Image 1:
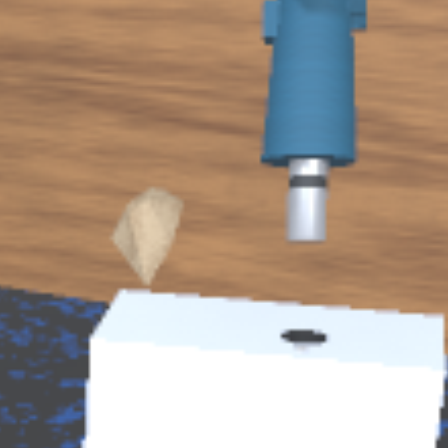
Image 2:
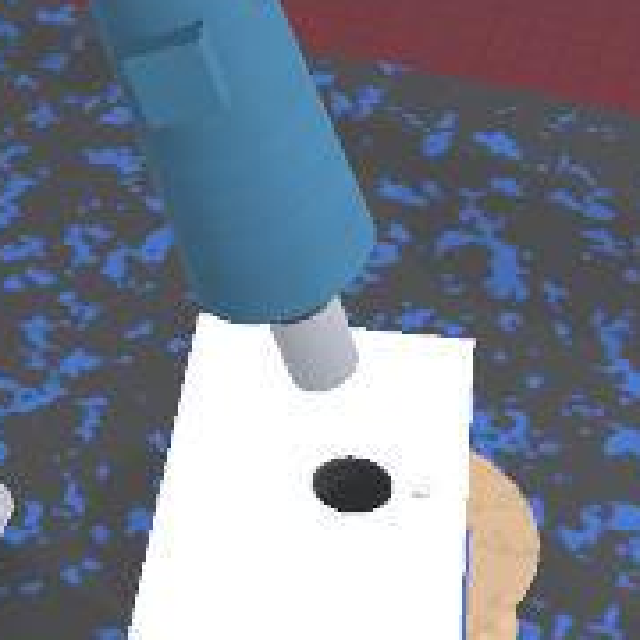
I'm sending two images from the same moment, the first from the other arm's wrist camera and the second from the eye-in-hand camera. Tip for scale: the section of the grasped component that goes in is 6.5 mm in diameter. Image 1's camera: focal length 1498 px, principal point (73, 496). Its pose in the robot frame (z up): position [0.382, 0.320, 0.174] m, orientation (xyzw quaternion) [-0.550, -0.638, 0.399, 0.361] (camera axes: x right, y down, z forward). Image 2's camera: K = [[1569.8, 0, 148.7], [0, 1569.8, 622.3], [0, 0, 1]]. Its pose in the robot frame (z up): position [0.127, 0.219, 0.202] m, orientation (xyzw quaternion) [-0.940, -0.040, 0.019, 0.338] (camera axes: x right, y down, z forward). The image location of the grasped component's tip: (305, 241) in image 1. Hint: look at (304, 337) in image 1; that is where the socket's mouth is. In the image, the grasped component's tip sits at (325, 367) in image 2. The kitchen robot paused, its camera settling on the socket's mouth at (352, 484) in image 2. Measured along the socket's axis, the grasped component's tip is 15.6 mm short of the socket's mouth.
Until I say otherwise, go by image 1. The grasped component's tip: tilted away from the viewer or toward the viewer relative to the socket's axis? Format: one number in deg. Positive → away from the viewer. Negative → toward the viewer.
-20
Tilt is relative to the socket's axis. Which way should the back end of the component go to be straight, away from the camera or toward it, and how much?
Toward the camera, 20 degrees.
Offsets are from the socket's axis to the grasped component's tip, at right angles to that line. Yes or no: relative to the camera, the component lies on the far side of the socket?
Yes
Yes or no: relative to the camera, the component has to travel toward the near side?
Yes
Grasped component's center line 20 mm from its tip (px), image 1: (310, 120)
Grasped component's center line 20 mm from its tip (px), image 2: (256, 192)
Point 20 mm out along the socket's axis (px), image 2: (373, 323)
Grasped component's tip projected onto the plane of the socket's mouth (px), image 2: (312, 490)
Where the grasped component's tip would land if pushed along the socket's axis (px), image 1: (298, 329)
